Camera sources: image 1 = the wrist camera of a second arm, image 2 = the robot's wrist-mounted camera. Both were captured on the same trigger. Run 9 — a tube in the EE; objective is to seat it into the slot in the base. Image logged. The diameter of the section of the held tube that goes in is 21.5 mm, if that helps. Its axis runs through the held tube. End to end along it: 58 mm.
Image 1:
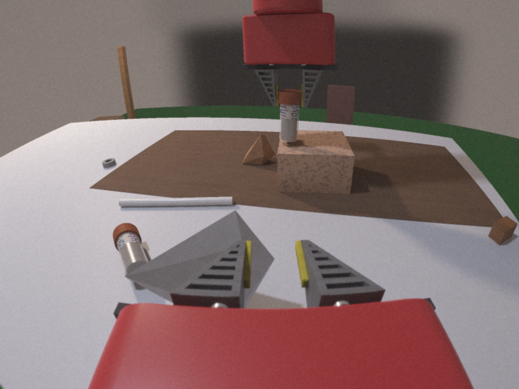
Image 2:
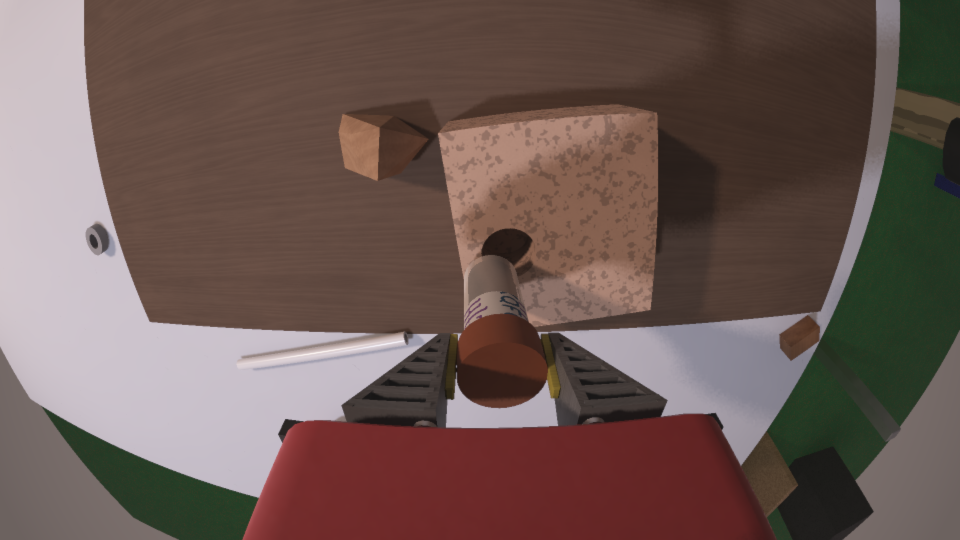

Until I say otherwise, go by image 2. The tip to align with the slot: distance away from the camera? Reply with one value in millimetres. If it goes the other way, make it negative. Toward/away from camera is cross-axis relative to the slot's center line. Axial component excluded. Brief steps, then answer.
Image 2: tip at (490, 277), slot at (508, 254)
Image 1: tip at (288, 139), slot at (296, 142)
Let g be the gap along the axis, d the offset away from image 2's camera, and s the offset to the right in image 2
s ≈ -8.5 mm
In image 2 it looks 8.3 mm out along the axis: 0.43 g + 0.9 d + 0.06 s = 8.3
In image 1 it looks 3.4 mm out along the axis: 0.94 g - 0.33 d - 0.01 s = 3.4
Solving: g = 6.0 mm, d = 6.9 mm
=> -6.9
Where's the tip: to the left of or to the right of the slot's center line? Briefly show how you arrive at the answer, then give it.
Tip at (490, 277), slot at (508, 254)
Gap along the axis ≈ 5.9 mm
Pushed straight in, it lands at (490, 271)
Its miss has a component of 20.4 px to the left
Scale that way ≈ 2.42 px/mm
Offset = 20.4 / 2.42 = 8.4 mm
=> left
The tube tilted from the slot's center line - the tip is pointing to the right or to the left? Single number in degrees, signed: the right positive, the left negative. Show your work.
Tip at (490, 277)
50 mm back along its center line: (500, 359)
If it were straight, that would be at (494, 358)
The difference has a component of 6.0 px to the right
At about 3.38 px/mm, that's 6.0 / 3.38 = 1.8 mm
Its back end leans asin(1.8 / 50) = 2° that way, so its tip points to the left
=> -2
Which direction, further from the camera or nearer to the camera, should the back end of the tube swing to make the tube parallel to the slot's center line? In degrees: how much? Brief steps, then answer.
Tip at (490, 277)
50 mm back along its center line: (500, 359)
If it were straight, that would be at (494, 358)
The difference has a component of 1.8 px further from the camera
At about 2.55 px/mm, that's 1.8 / 2.55 = 0.7 mm
Its back end leans asin(0.7 / 50) = 1° that way, so its tip points nearer to the camera
=> nearer, 1°
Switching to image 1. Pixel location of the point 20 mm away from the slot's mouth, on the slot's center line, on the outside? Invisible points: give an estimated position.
(296, 126)
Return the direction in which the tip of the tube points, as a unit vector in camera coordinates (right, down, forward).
[0.01, 0.86, 0.51]
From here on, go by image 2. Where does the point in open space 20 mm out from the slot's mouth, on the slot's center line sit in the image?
(512, 277)
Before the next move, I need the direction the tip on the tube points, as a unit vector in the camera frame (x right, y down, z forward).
[-0.04, -0.47, 0.88]
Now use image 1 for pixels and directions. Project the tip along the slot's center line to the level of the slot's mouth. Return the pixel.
(288, 144)
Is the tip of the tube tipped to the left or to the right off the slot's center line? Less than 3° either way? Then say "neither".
neither
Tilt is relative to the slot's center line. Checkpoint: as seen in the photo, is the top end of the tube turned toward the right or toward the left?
right
